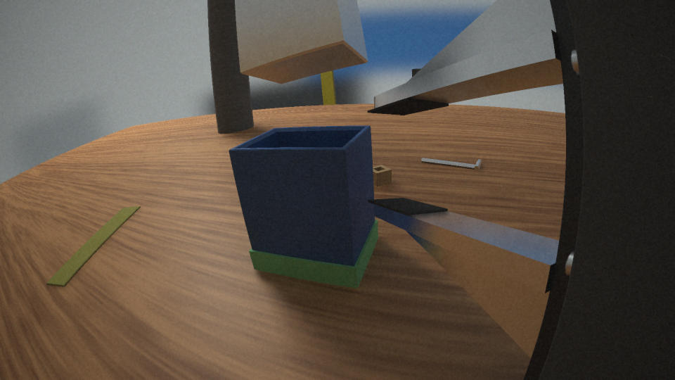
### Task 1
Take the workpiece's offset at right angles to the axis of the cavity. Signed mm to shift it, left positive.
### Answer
5 mm
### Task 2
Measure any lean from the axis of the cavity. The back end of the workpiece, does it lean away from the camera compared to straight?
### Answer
Yes
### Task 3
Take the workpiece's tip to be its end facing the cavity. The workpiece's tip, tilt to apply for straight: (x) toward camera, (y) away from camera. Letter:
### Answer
y
